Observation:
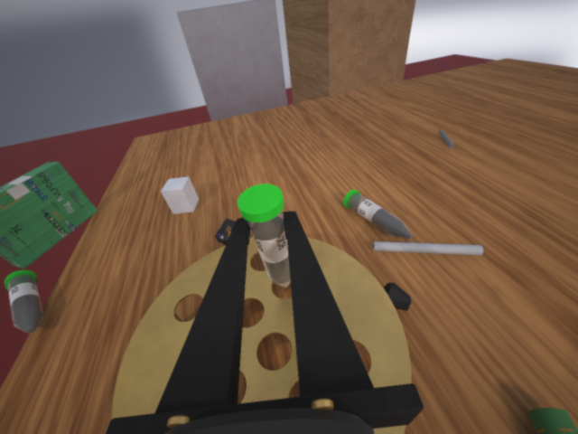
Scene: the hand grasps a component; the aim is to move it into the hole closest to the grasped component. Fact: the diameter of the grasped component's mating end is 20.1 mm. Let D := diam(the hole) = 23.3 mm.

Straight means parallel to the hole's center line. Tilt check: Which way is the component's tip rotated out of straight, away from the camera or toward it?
The tip is rotated 3° away from the camera.
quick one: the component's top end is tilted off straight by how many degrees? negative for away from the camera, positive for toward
+3°
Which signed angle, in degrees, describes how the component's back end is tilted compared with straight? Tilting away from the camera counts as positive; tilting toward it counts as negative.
-3°
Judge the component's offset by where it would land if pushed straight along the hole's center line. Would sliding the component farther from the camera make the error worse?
No
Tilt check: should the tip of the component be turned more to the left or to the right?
left
